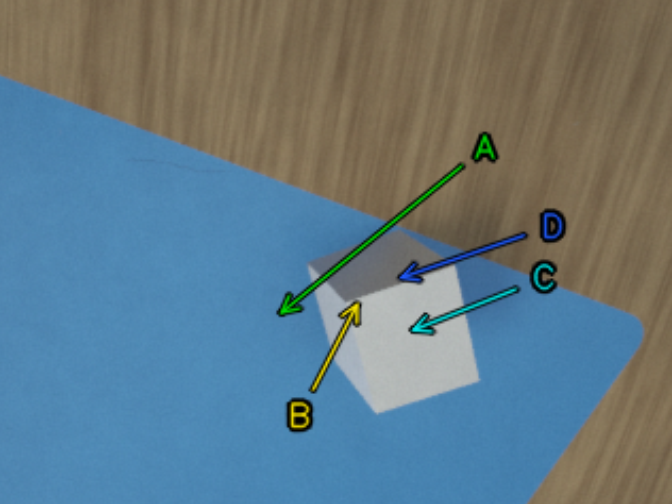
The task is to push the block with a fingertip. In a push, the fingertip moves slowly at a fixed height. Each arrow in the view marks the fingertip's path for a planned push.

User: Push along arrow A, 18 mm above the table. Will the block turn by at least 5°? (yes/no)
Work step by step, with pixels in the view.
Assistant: The push goes from [461, 166] to [281, 312].
In the view, it goes mostly left.
The center of mass is at [388, 318].
The push's line passes above the center of mass.
Pushing left, above the center of mass, turns it counterclockwise.
Answer: yes
